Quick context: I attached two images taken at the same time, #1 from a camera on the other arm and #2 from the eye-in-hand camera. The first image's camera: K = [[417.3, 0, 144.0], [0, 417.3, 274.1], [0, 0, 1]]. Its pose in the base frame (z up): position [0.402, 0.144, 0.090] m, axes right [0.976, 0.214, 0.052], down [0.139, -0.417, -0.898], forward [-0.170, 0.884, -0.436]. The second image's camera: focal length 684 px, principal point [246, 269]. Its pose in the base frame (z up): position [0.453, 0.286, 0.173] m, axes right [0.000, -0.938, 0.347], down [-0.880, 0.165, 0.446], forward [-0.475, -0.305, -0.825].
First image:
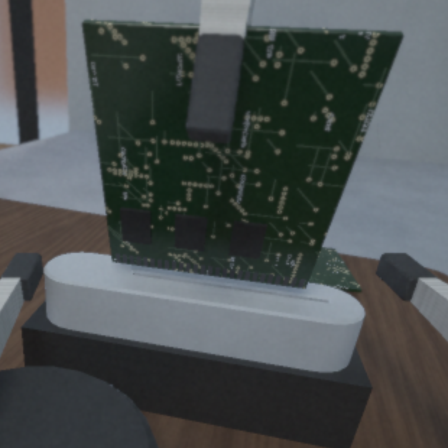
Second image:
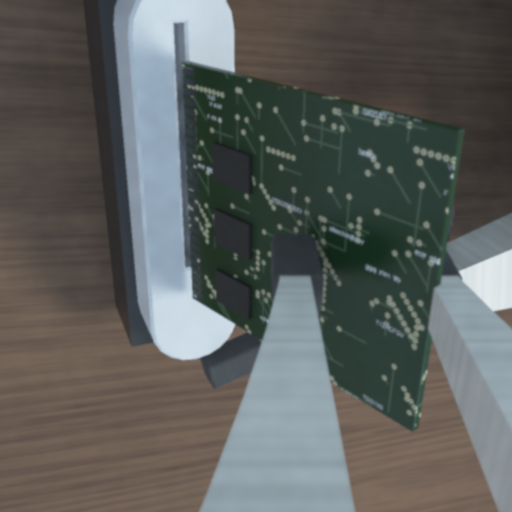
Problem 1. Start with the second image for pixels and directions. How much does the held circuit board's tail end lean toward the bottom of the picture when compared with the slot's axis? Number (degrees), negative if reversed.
0

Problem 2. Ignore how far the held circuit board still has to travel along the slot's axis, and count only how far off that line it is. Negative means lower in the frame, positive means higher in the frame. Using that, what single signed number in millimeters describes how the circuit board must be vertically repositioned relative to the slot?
+6.4 mm

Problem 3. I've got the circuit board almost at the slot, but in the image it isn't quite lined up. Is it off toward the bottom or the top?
bottom

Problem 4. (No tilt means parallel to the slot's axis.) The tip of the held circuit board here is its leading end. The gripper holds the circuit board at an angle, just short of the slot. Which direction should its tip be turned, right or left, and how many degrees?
Right, 22 degrees
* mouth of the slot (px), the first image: [227, 285]
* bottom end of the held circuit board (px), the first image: [205, 273]
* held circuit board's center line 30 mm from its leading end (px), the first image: [215, 183]
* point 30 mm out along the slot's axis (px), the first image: [244, 178]
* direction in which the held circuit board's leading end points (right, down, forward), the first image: [0.03, 0.68, 0.74]
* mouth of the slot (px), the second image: [185, 156]
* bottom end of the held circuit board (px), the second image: [190, 189]
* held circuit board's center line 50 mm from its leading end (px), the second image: [376, 271]
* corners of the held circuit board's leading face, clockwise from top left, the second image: [181, 65], [187, 64], [197, 293], [191, 295]
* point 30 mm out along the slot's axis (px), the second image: [231, 208]
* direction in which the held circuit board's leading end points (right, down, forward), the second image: [-0.67, -0.35, 0.65]
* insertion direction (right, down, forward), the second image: [-0.35, -0.45, 0.83]
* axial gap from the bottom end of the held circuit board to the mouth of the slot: 2.7 mm
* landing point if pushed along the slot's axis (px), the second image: [186, 184]
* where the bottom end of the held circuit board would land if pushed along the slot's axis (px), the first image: [204, 282]
